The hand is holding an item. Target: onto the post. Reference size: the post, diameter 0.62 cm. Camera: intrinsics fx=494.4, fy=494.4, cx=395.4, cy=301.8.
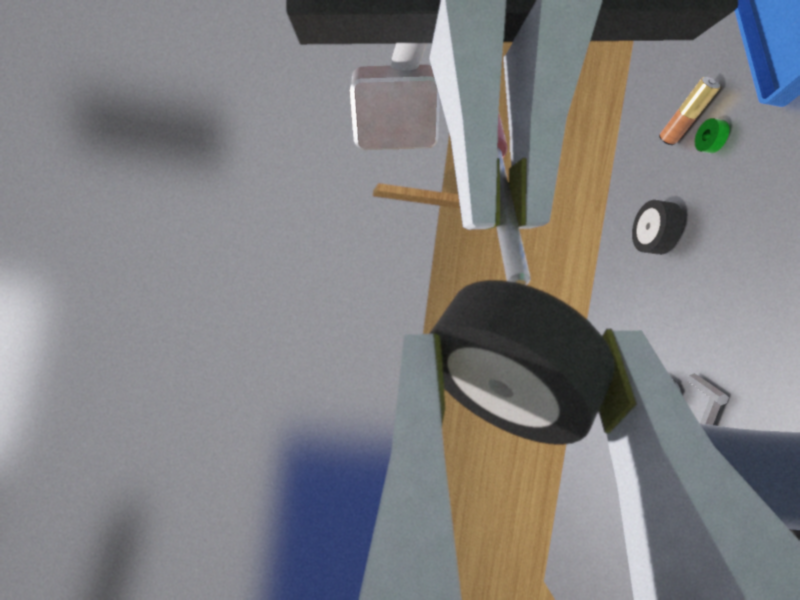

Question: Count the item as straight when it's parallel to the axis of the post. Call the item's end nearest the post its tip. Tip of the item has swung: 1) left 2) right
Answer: 2
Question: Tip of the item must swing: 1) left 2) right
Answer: 1
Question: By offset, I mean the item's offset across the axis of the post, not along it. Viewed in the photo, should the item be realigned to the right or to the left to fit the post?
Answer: Right
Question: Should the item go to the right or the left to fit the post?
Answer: It should go to the right.
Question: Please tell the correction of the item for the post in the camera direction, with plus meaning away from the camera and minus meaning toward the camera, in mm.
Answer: +2 mm
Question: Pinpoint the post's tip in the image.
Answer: (519, 284)
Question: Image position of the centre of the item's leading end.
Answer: (527, 340)
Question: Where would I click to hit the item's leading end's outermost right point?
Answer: (615, 363)
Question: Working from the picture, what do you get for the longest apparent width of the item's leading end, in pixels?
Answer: 177
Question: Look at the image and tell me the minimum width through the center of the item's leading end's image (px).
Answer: 95
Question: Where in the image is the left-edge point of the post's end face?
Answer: (512, 285)
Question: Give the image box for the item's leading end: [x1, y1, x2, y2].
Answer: [452, 277, 615, 395]
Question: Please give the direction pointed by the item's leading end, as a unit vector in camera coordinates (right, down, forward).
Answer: [0.54, -0.69, 0.48]
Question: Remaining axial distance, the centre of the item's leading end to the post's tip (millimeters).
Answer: 19 mm
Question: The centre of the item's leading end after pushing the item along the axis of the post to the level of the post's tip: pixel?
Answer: (515, 280)
